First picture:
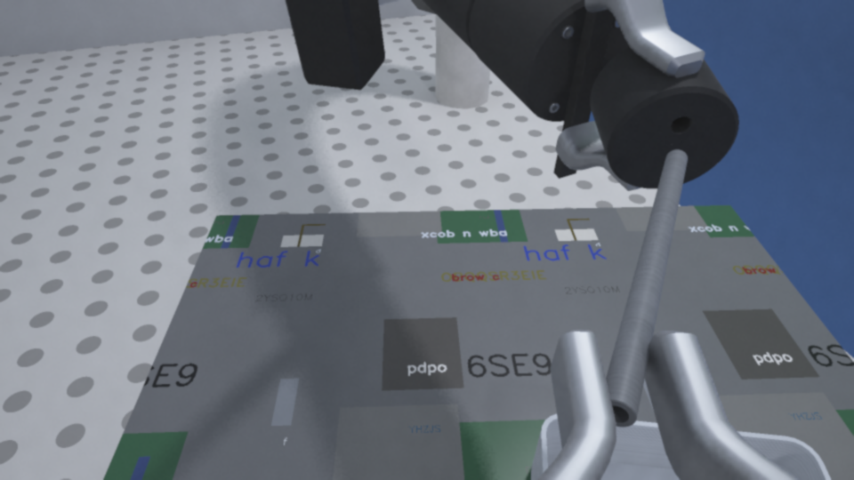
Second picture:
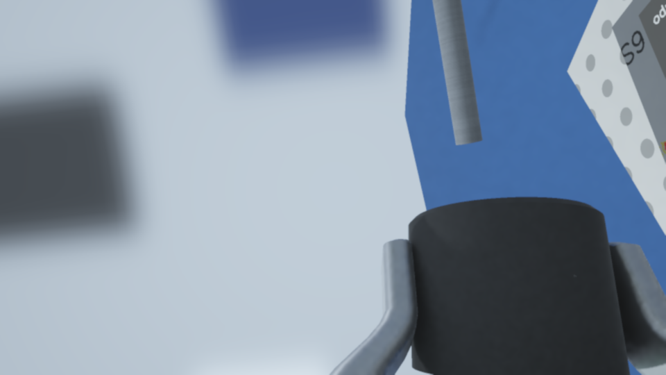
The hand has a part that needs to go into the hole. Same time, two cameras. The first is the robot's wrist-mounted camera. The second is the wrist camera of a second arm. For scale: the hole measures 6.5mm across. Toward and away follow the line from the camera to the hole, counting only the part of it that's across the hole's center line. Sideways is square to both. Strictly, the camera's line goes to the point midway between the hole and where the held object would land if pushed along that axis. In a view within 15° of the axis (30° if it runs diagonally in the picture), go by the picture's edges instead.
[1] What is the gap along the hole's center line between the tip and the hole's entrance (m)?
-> 0.018 m

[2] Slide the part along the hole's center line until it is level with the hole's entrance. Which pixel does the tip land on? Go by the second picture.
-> [474, 213]

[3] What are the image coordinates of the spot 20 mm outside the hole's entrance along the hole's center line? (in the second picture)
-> [460, 144]

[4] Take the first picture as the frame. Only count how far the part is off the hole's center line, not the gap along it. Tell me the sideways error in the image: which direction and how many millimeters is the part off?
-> Left, 6 mm

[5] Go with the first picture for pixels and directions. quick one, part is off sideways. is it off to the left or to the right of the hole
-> to the left

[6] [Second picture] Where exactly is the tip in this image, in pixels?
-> [469, 142]

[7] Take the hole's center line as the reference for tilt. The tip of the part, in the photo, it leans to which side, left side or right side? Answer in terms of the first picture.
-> right

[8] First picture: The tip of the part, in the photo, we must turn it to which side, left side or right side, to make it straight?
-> left

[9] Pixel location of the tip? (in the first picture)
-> [676, 159]

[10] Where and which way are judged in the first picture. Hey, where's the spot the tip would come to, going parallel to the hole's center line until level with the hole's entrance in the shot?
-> [661, 126]

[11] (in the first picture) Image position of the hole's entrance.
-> [681, 125]

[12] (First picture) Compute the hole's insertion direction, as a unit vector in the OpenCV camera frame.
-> [0.02, -0.73, 0.69]

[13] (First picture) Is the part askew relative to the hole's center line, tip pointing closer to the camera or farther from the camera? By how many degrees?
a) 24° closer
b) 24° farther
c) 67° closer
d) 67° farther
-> b

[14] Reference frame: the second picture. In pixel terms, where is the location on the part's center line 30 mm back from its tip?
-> [449, 17]

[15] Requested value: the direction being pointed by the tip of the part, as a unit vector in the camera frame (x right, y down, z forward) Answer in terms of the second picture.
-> [0.20, 0.97, 0.13]

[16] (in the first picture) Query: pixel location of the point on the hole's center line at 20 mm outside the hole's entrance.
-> [700, 162]

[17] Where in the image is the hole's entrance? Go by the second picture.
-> [465, 219]
